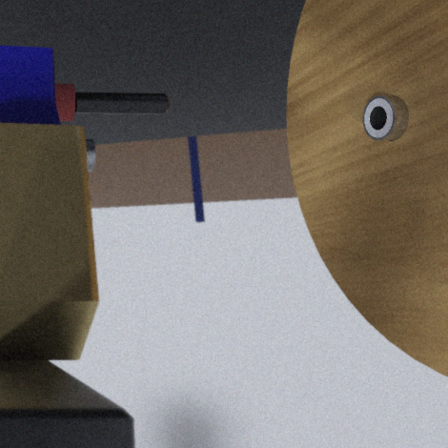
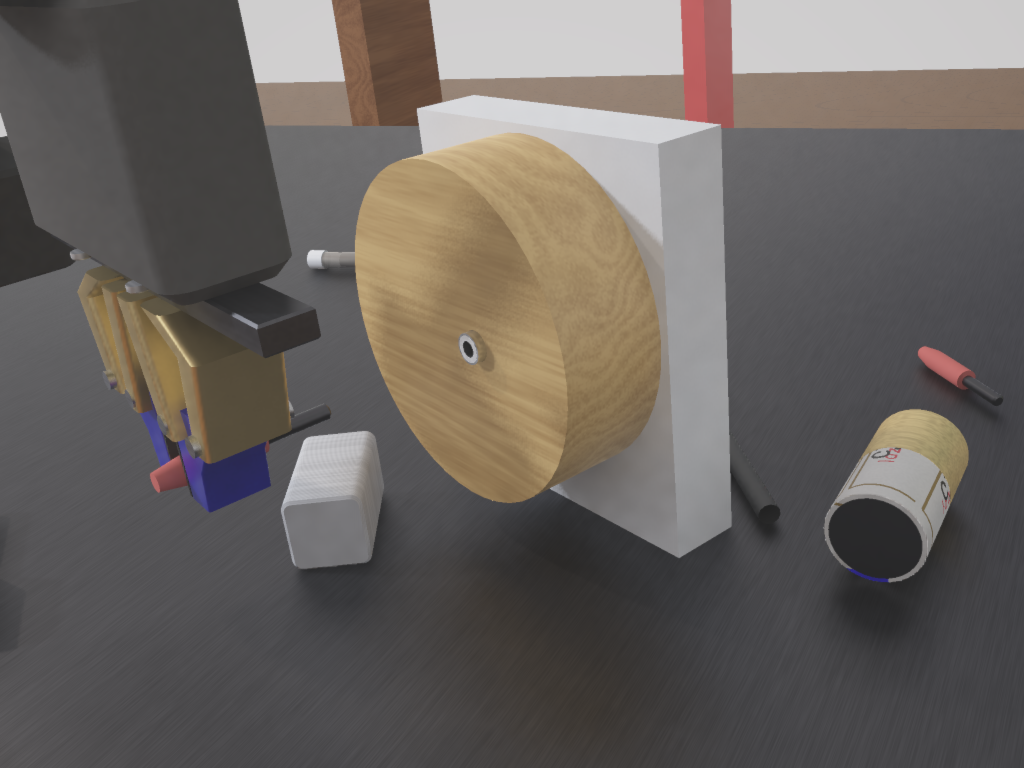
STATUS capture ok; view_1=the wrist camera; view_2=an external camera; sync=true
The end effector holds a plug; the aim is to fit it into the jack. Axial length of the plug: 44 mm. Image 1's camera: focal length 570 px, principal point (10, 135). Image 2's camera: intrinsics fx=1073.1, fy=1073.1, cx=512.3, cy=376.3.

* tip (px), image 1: (167, 103)
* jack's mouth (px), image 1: (378, 118)
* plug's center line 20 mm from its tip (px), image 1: (61, 102)
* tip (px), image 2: (328, 410)
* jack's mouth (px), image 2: (468, 349)
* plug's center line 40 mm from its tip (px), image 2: (172, 475)
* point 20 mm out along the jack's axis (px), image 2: (404, 374)
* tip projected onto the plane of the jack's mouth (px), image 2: (468, 354)
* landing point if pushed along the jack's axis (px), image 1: (377, 109)

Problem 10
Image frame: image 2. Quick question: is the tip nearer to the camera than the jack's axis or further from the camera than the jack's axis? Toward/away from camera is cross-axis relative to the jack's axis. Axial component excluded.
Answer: further

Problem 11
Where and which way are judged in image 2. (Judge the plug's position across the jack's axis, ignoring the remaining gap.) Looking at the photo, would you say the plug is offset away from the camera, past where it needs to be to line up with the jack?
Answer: Yes

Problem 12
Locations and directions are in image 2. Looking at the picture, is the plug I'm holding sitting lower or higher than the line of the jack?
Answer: lower

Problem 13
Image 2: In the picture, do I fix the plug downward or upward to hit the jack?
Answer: Fix it upward in the picture.

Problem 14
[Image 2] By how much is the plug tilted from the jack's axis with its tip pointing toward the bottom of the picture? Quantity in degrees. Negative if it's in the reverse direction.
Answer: -0.8

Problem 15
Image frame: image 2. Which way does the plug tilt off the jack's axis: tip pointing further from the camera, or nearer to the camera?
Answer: further
